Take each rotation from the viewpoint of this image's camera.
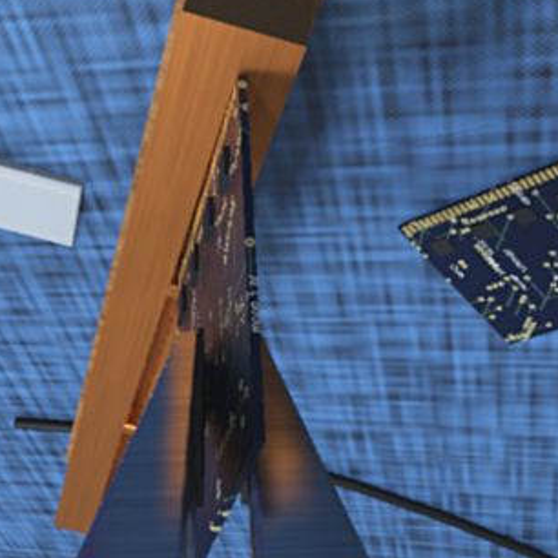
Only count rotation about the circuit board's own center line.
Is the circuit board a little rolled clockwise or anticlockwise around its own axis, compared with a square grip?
Clockwise
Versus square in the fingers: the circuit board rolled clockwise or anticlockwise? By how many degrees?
13.1 degrees clockwise
